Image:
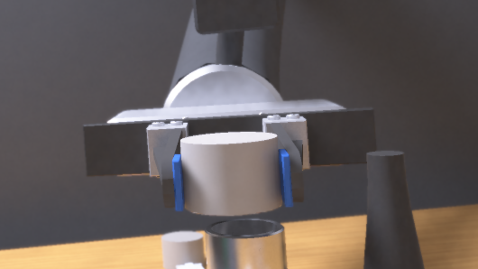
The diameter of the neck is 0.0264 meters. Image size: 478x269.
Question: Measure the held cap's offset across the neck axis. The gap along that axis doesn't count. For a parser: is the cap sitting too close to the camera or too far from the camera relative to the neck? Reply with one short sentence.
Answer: It is too close to the camera.

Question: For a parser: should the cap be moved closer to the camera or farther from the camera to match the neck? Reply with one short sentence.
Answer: It should be moved farther from the camera.

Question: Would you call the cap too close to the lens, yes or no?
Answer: Yes

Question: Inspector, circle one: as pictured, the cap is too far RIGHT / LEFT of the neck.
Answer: Left
